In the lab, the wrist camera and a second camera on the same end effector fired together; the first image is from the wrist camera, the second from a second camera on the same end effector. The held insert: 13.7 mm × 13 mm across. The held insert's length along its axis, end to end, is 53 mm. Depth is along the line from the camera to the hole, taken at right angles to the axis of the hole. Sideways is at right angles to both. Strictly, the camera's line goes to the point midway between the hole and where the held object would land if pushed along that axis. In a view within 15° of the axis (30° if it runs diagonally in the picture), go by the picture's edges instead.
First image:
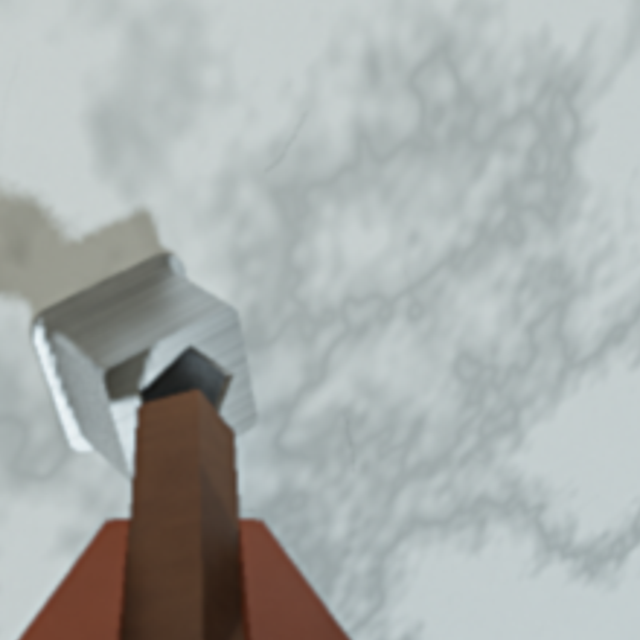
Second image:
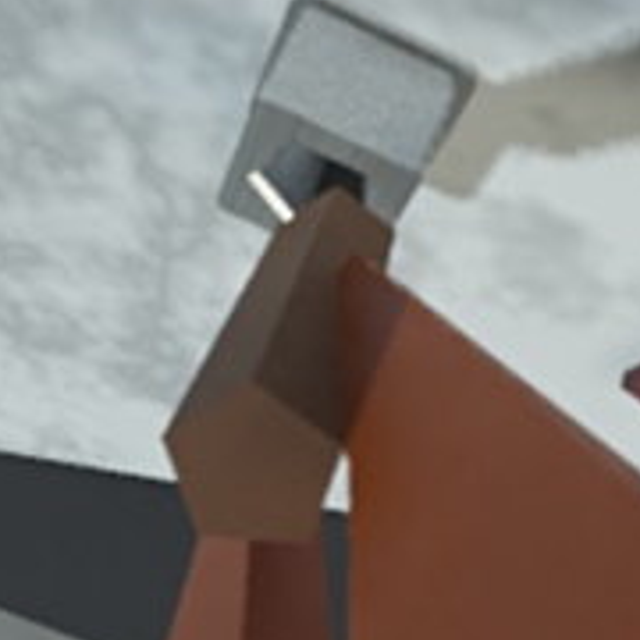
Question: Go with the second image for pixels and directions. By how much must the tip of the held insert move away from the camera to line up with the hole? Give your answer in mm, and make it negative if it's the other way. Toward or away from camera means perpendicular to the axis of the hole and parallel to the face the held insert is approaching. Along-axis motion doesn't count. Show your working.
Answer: The second image: tip at (336, 246), hole at (313, 191)
The first image: tip at (181, 431), hole at (185, 400)
Let g be the gap along the axis, d the offset away from the second image's camera, and s the offset to the right in the second image
s ≈ 5.1 mm
In the second image it looks 4.6 mm out along the axis: 0.77 g + 0.64 d - 0.01 s = 4.6
In the first image it looks 3.7 mm across the axis (down is positive): -0.87 d - 0.49 s = 3.7
Solving: g = 12.0 mm, d = -7.1 mm
So: 7.1
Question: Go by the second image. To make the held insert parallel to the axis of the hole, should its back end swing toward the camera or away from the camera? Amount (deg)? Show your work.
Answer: If it were straight, the held insert would be seen about 52° from end-on
It's seen about 19° from end-on
Its back end leans 52 - 19 = 33° toward the camera, so its tip points away from the camera
So: 33° away
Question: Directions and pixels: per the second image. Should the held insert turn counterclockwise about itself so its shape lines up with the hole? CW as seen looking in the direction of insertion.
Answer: Yes
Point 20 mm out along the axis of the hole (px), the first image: (265, 461)
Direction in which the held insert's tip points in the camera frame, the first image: [-0.01, -0.68, 0.73]
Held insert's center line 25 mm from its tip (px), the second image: (306, 327)
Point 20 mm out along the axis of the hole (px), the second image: (257, 313)
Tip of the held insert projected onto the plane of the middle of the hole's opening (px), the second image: (367, 174)
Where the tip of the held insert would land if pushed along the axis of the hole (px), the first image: (135, 395)
